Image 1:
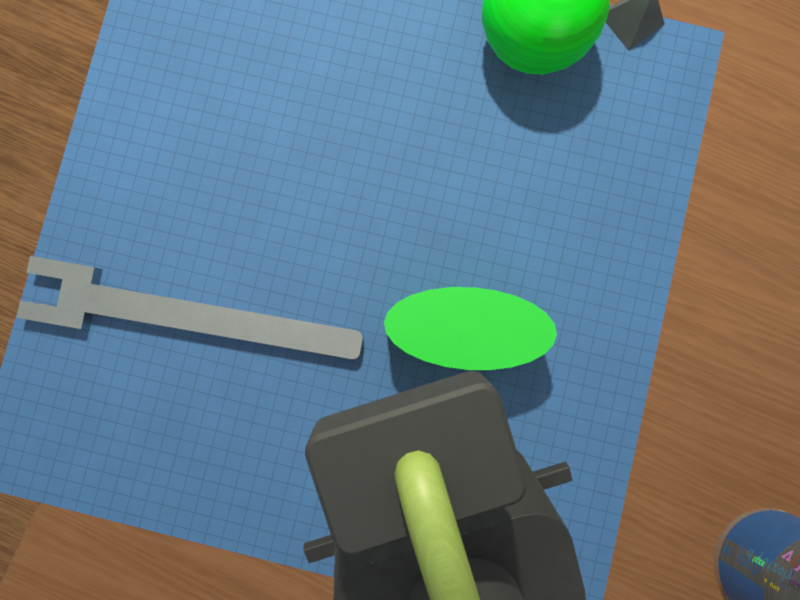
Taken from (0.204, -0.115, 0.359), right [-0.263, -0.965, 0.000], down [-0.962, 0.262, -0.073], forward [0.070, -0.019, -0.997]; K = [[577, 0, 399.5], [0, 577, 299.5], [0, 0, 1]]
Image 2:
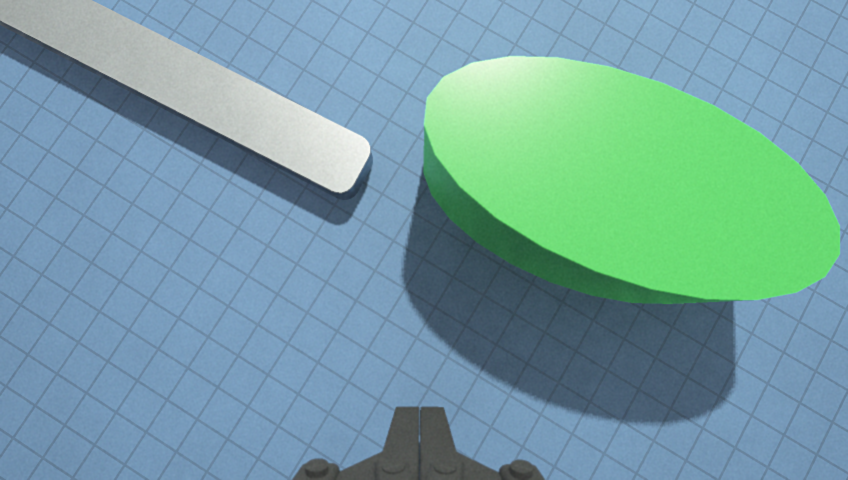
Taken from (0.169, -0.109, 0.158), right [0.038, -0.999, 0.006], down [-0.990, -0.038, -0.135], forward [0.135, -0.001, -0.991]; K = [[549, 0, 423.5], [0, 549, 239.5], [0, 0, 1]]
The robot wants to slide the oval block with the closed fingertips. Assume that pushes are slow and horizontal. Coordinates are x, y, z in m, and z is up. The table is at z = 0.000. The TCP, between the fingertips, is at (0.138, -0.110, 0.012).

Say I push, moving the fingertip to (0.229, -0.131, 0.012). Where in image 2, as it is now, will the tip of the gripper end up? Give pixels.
(507, 101)

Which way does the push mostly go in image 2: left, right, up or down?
up

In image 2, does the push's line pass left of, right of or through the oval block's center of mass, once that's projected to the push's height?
Left of it

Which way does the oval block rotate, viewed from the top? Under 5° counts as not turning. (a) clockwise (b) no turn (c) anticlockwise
a
